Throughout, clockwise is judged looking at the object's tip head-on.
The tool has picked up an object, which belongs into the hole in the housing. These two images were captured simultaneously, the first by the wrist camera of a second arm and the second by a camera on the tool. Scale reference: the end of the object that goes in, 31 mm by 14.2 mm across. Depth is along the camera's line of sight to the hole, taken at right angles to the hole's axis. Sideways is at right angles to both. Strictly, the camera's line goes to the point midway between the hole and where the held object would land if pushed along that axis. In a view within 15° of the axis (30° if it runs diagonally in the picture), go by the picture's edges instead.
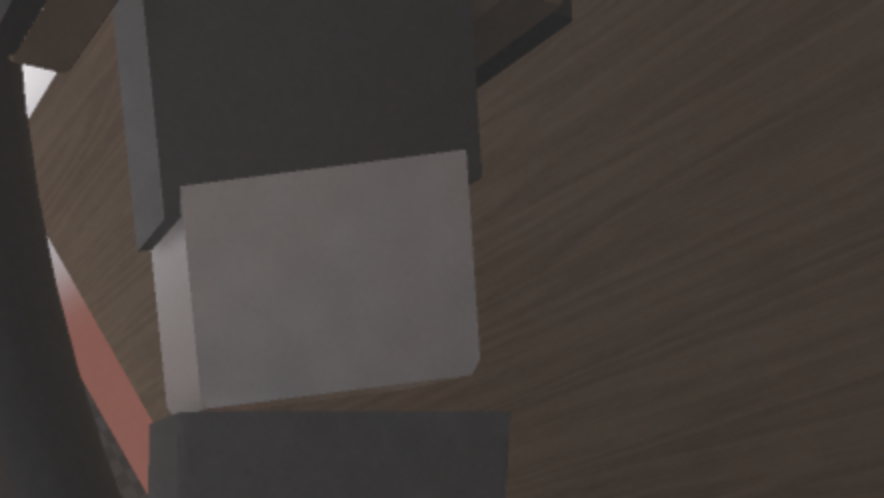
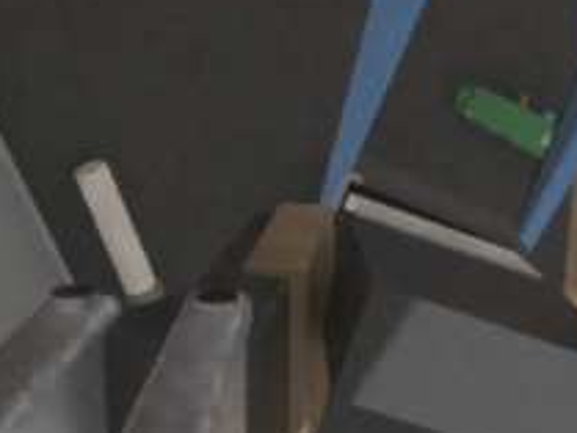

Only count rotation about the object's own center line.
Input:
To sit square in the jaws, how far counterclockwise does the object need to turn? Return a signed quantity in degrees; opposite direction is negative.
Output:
-19
